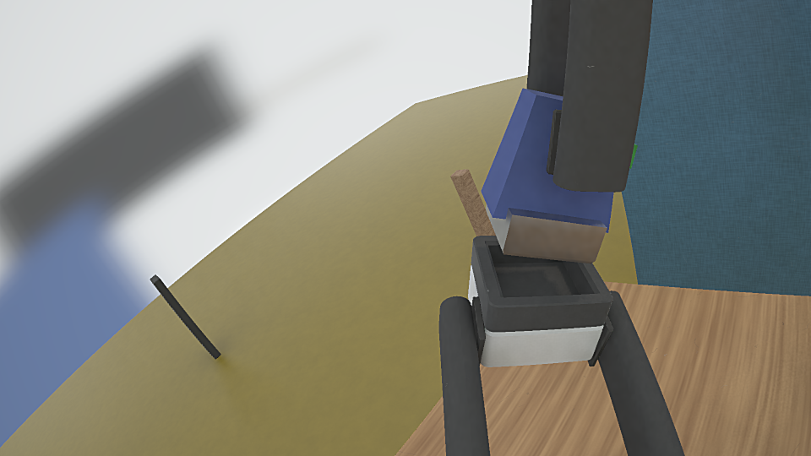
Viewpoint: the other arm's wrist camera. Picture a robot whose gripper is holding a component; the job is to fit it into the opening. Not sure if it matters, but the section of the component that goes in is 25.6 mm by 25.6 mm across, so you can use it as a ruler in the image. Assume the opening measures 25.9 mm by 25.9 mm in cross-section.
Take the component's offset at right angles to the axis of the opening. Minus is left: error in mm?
-2 mm
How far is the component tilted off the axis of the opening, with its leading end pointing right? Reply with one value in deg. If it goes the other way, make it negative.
-6
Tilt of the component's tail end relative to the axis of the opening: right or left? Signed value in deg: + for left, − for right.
-6
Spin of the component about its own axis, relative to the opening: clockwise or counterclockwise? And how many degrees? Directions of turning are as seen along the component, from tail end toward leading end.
0°
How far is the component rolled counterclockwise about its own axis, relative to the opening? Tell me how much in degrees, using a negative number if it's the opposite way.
0
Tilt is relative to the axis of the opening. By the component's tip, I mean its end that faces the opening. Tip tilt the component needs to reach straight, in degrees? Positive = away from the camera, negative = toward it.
+6°
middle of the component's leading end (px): (536, 237)
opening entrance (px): (539, 265)
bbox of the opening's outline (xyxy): [488, 241, 595, 295]
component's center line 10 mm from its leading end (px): (545, 204)
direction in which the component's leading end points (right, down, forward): [-0.14, 0.89, 0.44]
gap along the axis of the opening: 9 mm
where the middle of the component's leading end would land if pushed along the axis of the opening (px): (531, 263)
